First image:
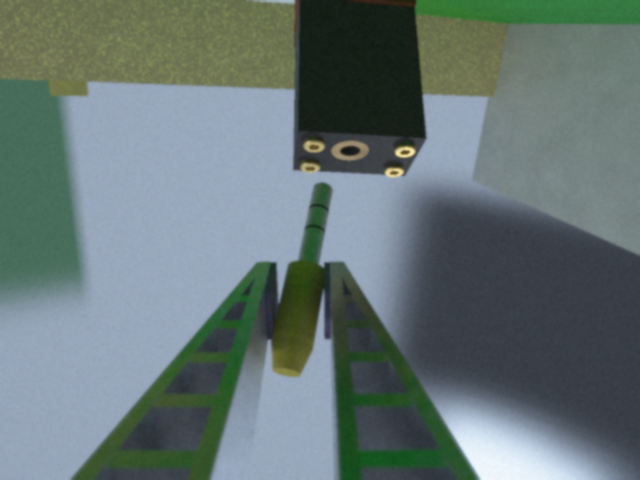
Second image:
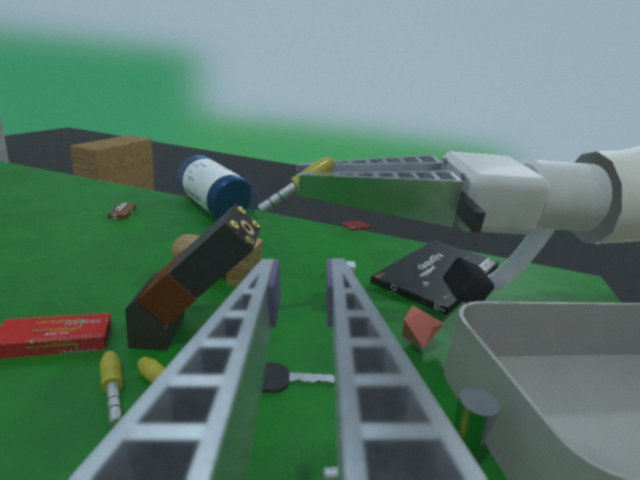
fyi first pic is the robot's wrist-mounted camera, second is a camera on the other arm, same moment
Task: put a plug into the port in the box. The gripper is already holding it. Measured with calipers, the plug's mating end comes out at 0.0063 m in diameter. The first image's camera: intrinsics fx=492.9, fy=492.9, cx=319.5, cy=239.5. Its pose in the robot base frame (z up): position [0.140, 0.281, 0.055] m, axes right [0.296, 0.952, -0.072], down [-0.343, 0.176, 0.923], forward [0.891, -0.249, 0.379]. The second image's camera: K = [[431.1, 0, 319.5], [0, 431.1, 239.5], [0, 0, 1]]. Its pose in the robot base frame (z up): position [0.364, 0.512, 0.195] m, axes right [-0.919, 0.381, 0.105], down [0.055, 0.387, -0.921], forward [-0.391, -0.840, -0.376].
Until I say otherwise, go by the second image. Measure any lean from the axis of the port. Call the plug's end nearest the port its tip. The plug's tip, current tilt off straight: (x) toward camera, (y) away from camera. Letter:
x
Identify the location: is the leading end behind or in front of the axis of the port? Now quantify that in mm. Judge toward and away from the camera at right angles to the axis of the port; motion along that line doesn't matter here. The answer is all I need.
8.1 mm behind
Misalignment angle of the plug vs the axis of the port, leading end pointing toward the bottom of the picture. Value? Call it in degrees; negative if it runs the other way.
-7.1
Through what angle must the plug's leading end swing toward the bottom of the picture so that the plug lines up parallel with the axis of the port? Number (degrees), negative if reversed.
+7.1
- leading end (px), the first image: (323, 186)
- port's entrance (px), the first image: (350, 150)
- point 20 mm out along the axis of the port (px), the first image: (351, 207)
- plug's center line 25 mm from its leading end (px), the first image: (309, 254)
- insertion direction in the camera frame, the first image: [0.00, -0.94, 0.34]
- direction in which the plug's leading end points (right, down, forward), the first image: [0.16, -0.85, 0.50]
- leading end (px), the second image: (259, 209)
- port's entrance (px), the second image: (247, 227)
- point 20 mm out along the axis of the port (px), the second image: (268, 208)
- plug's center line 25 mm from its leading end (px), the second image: (290, 189)
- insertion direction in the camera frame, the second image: [-0.75, 0.61, 0.24]
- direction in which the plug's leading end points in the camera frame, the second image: [-0.83, 0.56, 0.02]
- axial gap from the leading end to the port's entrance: 12.2 mm
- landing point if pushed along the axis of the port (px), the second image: (247, 221)
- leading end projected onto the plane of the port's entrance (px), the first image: (323, 152)
